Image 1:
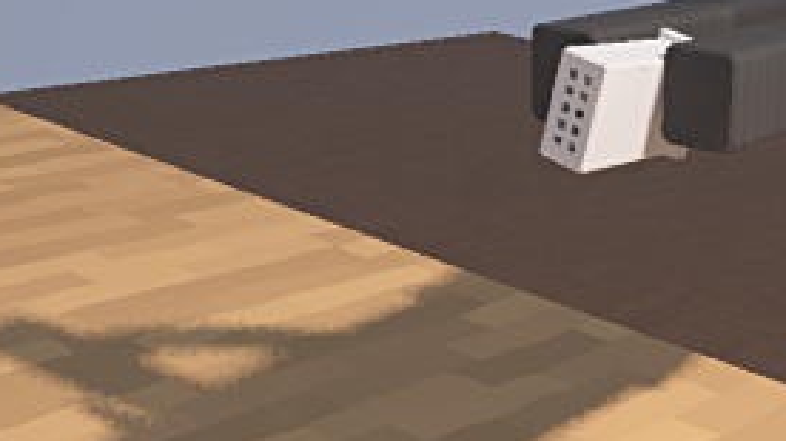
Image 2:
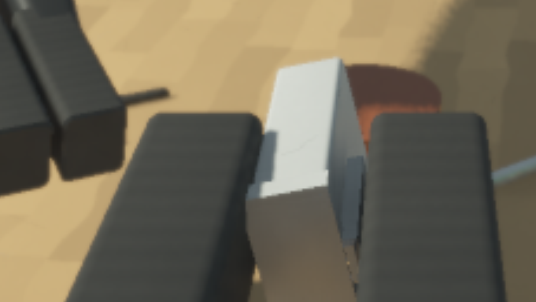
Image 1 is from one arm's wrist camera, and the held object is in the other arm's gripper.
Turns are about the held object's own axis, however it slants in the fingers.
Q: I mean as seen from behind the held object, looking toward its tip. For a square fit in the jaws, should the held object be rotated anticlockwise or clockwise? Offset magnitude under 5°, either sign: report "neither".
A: Clockwise

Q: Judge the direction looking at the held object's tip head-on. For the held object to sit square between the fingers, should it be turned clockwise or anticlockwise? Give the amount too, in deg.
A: 12.2° anticlockwise

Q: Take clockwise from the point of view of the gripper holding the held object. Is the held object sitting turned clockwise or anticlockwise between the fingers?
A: Anticlockwise
